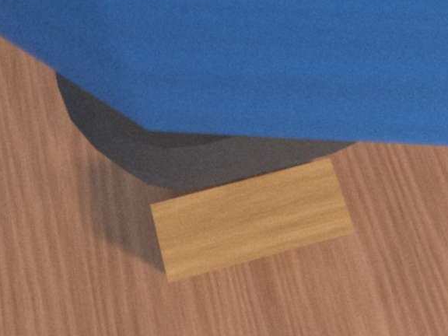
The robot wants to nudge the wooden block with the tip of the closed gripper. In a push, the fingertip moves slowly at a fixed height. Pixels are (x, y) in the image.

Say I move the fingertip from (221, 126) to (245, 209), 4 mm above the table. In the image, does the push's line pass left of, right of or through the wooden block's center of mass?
Through it

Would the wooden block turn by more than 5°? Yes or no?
No
